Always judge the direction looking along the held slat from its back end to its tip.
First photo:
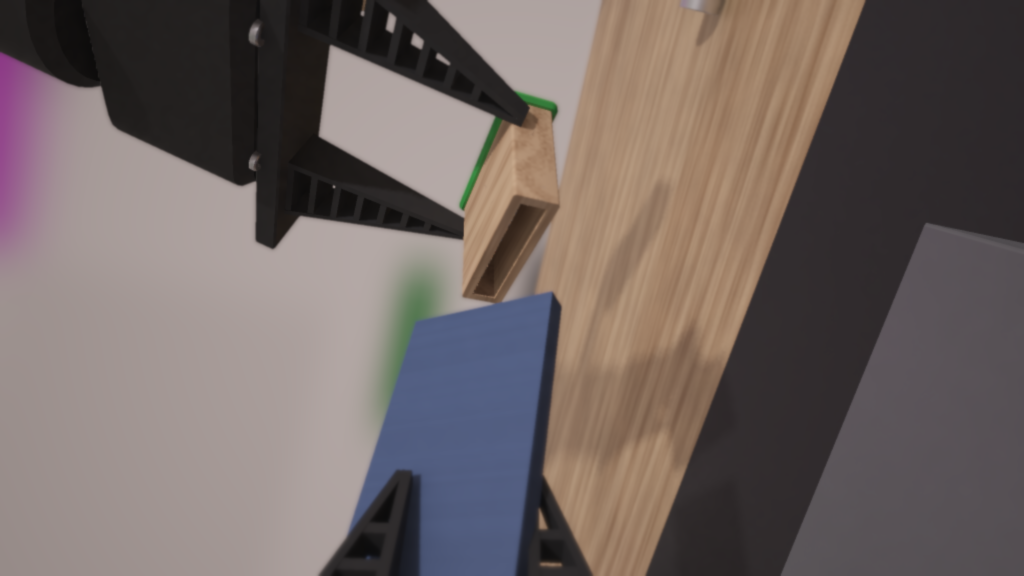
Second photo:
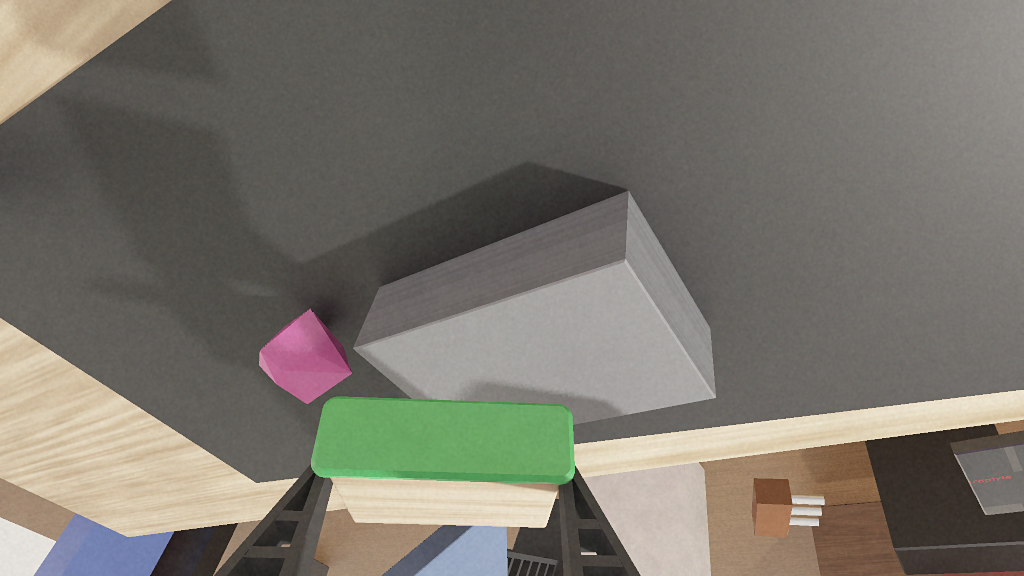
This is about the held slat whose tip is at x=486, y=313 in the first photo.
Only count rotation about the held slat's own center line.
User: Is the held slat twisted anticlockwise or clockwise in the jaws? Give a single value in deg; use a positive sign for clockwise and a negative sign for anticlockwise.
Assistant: -28
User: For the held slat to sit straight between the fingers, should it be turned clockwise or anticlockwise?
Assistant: Clockwise
